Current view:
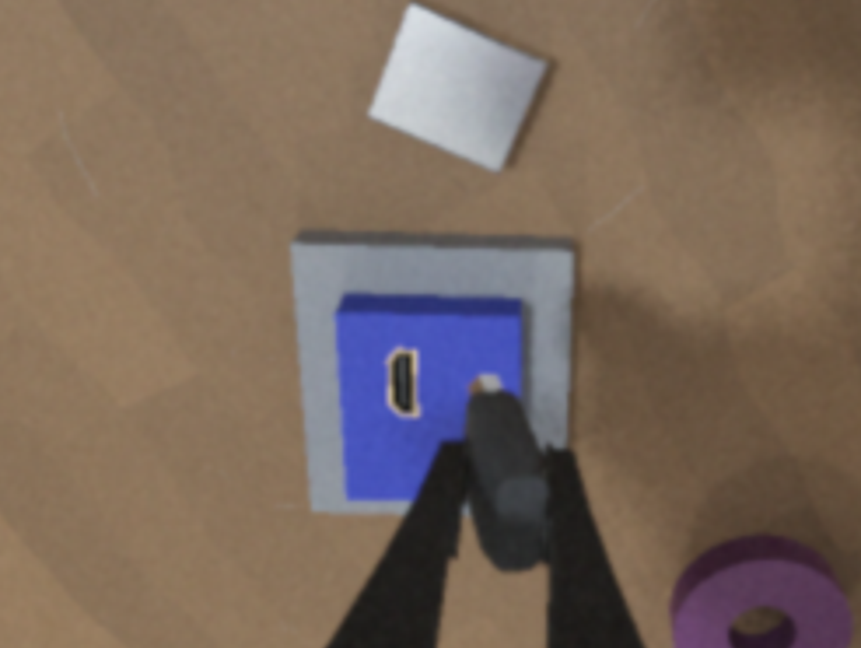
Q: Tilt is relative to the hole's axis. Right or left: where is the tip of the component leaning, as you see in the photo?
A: left
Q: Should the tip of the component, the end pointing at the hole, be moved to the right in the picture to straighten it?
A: Yes
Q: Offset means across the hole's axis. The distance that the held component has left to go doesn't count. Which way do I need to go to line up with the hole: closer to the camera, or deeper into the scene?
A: Deeper into the scene.
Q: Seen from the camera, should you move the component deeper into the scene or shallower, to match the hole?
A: Deeper
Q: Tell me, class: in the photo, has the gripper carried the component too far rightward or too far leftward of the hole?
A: It has carried it too far rightward.
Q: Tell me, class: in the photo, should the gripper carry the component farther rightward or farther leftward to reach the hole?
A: It should carry it farther leftward.
